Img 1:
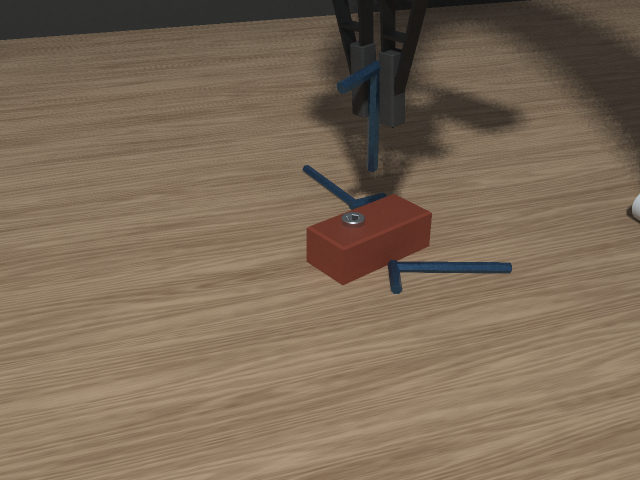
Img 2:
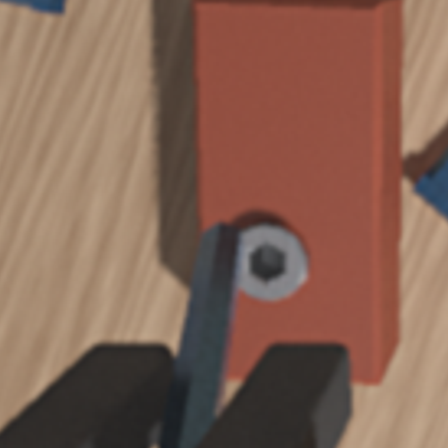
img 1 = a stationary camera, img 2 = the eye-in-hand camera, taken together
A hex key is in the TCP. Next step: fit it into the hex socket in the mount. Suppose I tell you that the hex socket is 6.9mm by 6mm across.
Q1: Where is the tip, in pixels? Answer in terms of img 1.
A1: (372, 168)
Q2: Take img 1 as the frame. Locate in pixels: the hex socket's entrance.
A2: (353, 217)
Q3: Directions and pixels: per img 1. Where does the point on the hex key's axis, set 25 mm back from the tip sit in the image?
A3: (373, 132)
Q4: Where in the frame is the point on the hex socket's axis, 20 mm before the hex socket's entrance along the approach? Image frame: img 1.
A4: (354, 184)
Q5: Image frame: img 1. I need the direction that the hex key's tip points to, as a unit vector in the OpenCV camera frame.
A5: [0.03, 0.67, 0.74]
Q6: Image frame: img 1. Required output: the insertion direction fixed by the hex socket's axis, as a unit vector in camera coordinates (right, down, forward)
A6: [0.00, 0.87, 0.50]
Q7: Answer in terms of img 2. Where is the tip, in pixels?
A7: (223, 238)
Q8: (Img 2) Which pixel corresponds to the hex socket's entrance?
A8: (266, 263)
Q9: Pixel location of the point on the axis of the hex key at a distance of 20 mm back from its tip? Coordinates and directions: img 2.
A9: (210, 313)
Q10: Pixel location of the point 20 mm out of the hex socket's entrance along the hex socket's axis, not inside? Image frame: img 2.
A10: (228, 300)
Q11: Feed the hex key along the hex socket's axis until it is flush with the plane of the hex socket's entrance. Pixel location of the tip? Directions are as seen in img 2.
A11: (274, 197)
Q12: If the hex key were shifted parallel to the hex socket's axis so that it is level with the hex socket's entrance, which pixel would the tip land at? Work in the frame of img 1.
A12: (370, 212)
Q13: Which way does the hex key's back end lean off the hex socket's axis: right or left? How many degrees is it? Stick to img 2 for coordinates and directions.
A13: 12° right
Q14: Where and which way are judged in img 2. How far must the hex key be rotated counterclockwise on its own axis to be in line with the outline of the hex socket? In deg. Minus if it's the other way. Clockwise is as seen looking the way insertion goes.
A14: -3
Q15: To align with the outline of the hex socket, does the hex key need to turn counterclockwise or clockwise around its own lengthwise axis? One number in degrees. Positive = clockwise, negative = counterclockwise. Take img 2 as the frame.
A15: 3
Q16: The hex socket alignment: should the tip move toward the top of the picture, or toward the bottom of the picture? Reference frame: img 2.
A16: Down
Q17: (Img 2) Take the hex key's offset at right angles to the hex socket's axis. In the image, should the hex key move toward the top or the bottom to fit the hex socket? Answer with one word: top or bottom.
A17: bottom
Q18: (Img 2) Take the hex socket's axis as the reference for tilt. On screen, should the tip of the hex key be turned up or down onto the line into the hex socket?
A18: down
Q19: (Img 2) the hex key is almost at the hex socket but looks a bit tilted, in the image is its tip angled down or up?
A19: its tip is angled up.
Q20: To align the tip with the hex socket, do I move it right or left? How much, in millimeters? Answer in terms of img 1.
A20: 9.3 mm left
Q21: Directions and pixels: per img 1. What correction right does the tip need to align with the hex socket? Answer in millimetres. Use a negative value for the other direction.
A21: -9.3
